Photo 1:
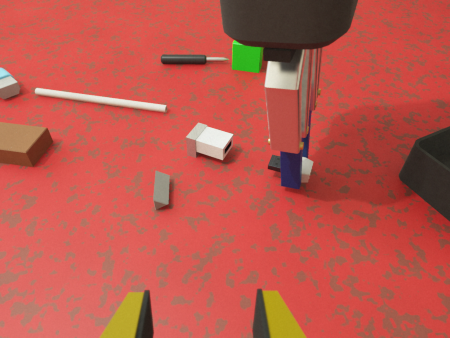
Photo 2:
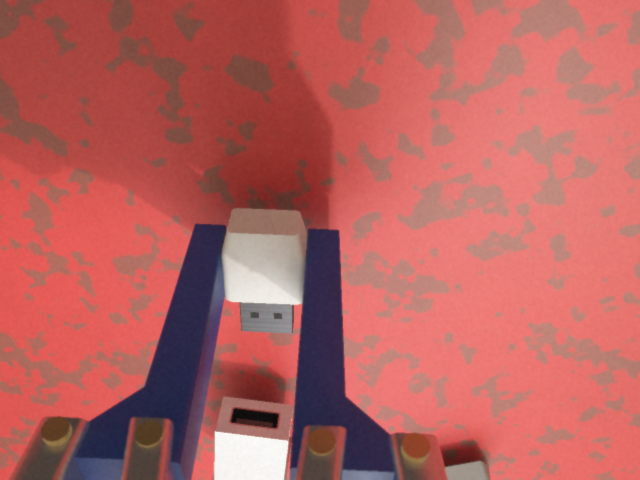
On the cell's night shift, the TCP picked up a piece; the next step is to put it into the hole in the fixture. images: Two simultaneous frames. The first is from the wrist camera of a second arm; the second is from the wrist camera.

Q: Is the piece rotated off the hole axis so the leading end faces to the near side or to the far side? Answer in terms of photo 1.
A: Near side
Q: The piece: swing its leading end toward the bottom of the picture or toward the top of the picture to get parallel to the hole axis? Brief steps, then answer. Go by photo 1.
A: Leading end at (269, 161)
30 mm back along its center line: (309, 171)
If it were straight, that would be at (309, 173)
The difference has a component of 2.4 px toward the top of the picture
At about 1.39 px/mm, that's 2.4 / 1.39 = 1.7 mm
Its back end leans asin(1.7 / 30) = 3° that way, so its leading end points toward the bottom of the picture
Answer: Up
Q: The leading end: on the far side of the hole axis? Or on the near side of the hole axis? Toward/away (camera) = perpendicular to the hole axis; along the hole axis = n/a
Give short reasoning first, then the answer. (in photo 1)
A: Photo 1: leading end at (269, 161), hole at (228, 147)
Photo 2: leading end at (267, 326), hole at (255, 418)
Let g be the gap along the axis, d the offset away from photo 1's camera, and s the offset downward in photo 1
s ≈ 1.0 mm
In photo 1 it looks 33.0 mm out along the axis: 0.95 g + 0.3 d = 33.0
In photo 2 it looks 1.5 mm across the axis (right is positive): -0.66 d + 0.75 s = 1.5
Solving: g = 35.1 mm, d = -1.1 mm
Answer: Near side
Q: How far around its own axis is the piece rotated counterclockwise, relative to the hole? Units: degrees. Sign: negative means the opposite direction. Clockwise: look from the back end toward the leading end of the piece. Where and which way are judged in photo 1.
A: 3
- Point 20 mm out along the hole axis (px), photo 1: (251, 154)
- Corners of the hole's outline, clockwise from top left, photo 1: (231, 140), (231, 144), (224, 154), (224, 149)
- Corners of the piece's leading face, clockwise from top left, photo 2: (243, 318), (294, 320), (292, 334), (241, 332)
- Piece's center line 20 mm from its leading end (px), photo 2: (265, 260)
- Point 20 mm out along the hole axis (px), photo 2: (258, 368)
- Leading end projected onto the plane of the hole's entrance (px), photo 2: (260, 418)
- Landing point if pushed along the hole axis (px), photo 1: (227, 148)
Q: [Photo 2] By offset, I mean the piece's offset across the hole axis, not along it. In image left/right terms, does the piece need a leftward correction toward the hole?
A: Yes
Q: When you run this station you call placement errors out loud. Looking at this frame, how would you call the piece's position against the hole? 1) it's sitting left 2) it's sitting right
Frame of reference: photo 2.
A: 2
